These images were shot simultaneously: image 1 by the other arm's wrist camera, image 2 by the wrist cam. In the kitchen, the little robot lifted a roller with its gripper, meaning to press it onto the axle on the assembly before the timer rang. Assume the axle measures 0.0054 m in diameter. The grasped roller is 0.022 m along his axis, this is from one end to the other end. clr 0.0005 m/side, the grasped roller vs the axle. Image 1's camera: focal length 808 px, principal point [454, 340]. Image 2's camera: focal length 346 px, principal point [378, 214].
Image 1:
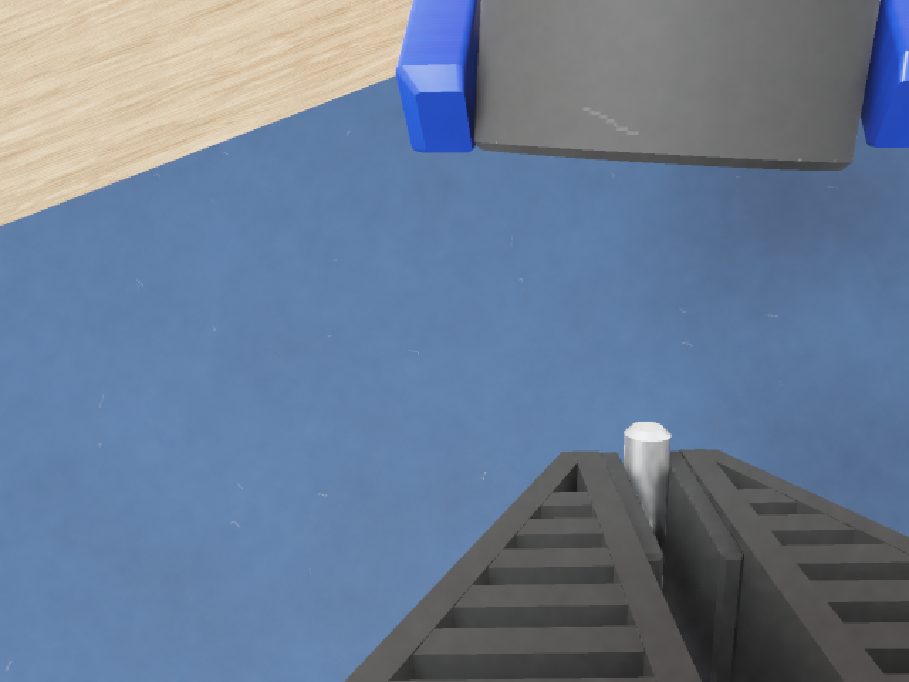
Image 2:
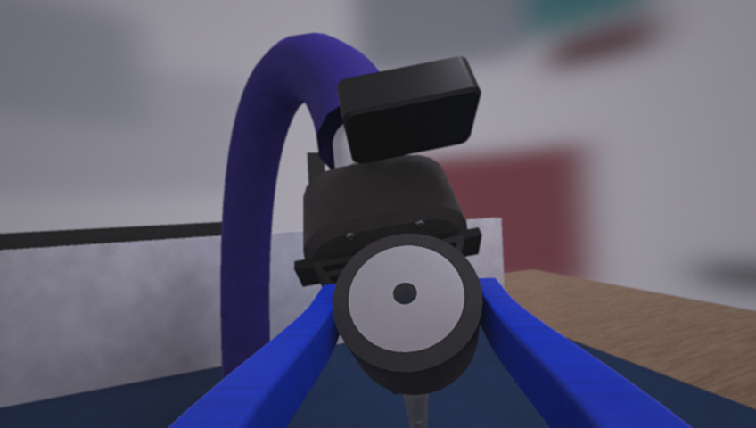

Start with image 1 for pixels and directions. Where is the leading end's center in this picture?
[653, 158]

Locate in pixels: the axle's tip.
[647, 426]

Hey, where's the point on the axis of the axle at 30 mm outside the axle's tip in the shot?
[659, 169]

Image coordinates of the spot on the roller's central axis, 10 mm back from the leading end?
[663, 61]

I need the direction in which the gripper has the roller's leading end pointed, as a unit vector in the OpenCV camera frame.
[-0.05, 0.97, 0.25]

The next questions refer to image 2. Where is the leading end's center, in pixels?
[412, 326]

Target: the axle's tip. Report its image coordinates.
[412, 362]

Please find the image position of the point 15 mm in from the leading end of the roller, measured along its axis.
[407, 304]

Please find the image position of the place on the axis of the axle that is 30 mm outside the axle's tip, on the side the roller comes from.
[410, 331]

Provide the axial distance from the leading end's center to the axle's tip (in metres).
0.0312

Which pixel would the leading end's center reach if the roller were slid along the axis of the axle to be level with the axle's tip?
[414, 358]

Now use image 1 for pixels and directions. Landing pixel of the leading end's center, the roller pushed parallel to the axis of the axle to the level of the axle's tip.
[641, 429]

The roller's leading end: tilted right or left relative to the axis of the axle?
Left

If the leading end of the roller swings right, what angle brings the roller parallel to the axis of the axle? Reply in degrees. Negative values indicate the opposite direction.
4

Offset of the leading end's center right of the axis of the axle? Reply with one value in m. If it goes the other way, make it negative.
-0.0008

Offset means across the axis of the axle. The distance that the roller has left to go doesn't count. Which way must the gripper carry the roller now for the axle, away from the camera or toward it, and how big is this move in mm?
Away from the camera, 1.4 mm.

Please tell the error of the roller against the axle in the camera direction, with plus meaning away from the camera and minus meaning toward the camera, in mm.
-1.4 mm

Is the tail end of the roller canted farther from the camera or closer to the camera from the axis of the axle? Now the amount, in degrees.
0°

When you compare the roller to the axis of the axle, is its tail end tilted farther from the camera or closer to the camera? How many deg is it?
0°
